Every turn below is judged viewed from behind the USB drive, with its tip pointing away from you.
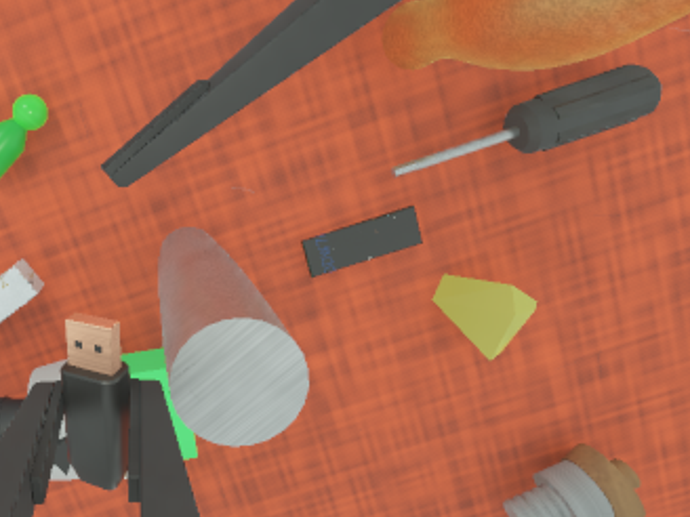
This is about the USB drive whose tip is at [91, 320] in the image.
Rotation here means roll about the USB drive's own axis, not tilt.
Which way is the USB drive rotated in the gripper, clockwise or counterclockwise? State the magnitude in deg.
Counterclockwise, 26°
